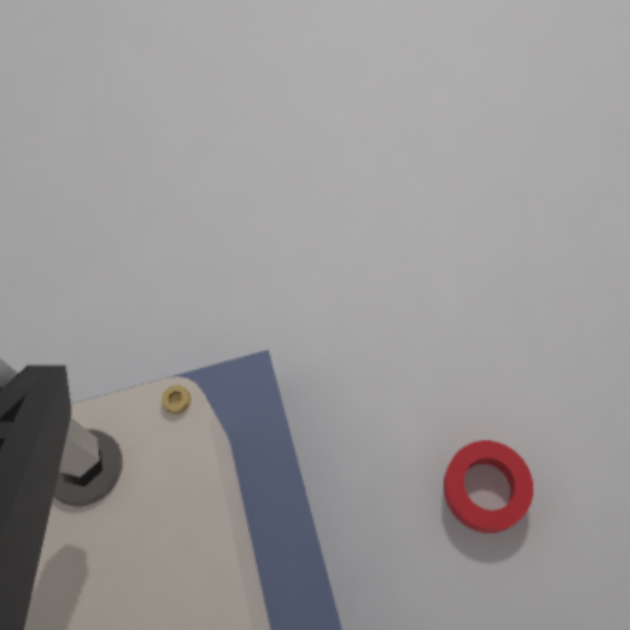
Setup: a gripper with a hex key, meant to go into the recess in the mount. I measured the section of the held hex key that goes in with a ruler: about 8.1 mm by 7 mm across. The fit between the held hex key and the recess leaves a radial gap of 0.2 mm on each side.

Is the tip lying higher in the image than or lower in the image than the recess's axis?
lower

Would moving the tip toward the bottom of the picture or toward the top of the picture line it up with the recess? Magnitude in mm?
up, 1.3 mm

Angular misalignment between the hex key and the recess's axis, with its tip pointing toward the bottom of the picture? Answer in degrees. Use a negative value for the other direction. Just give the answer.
0

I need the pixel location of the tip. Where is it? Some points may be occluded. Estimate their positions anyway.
(78, 455)

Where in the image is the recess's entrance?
(82, 465)

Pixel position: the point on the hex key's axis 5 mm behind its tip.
(68, 447)

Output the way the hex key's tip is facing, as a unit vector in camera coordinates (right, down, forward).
[0.01, 0.49, 0.87]

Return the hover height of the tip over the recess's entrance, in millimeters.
12.7 mm

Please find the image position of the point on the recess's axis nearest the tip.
(57, 447)

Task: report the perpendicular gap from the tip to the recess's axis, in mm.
4.2 mm
